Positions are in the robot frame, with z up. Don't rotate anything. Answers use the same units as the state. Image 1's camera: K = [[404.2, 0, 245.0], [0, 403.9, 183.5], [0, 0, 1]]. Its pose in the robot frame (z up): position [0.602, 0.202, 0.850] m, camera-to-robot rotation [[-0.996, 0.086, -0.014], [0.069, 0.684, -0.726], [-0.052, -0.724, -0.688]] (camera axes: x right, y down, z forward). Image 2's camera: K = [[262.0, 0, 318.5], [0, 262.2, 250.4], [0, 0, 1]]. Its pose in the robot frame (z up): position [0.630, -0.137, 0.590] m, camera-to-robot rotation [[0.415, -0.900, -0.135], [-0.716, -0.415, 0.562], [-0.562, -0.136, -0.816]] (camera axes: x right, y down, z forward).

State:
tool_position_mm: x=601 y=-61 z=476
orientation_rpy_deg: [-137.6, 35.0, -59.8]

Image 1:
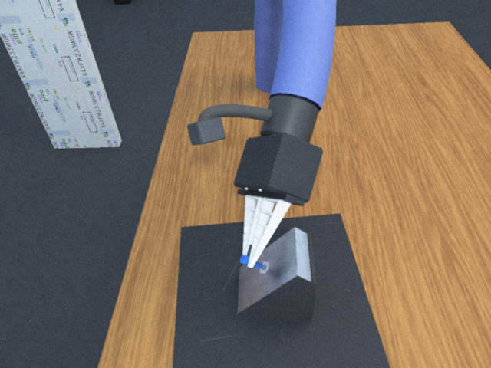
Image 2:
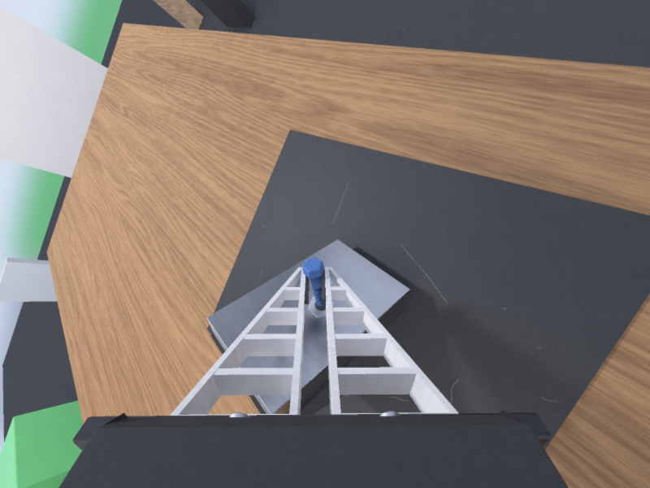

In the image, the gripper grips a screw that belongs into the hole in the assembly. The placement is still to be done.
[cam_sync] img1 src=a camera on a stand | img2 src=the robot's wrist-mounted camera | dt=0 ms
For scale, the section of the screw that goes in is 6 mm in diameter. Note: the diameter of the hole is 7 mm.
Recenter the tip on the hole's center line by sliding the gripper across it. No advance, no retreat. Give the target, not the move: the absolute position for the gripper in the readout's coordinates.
x=601 y=-61 z=476
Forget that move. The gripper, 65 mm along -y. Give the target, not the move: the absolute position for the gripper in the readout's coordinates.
x=601 y=-126 z=476
